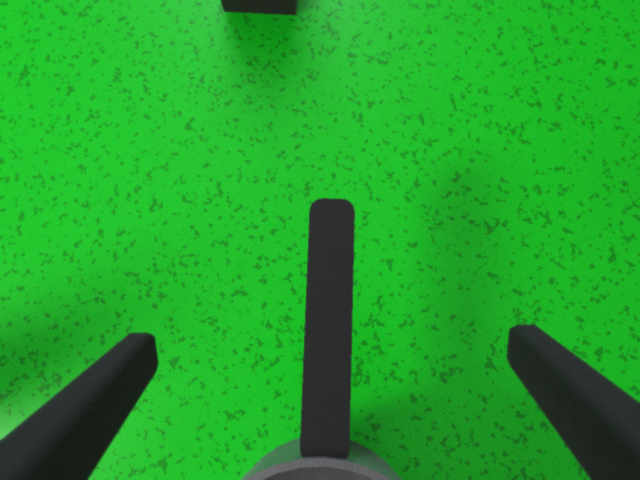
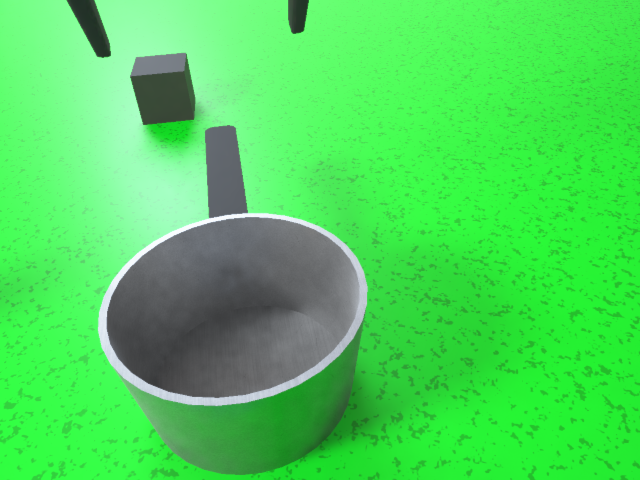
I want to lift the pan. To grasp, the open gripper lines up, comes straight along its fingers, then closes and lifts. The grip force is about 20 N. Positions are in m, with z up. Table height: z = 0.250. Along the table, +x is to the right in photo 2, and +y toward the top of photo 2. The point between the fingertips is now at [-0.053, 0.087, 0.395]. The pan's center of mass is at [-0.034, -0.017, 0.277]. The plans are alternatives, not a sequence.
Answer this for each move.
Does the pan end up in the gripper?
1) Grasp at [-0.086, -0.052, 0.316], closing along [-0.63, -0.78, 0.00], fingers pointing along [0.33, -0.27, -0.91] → No
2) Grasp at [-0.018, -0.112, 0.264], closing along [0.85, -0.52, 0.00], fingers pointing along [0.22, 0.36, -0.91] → No
